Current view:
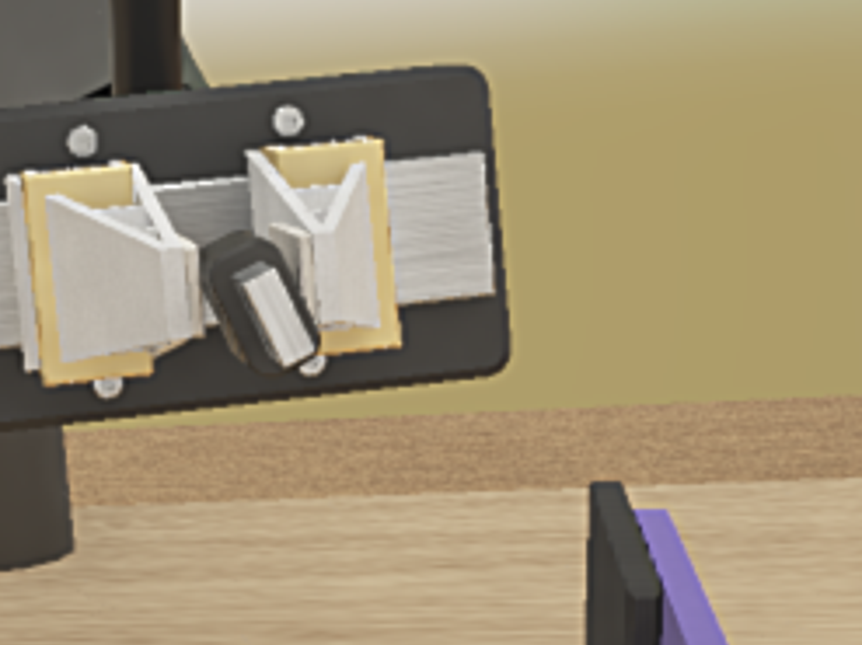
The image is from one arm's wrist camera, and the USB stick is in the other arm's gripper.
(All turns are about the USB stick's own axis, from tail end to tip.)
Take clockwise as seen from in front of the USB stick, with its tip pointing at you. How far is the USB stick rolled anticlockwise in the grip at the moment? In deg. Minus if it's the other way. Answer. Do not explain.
20.4
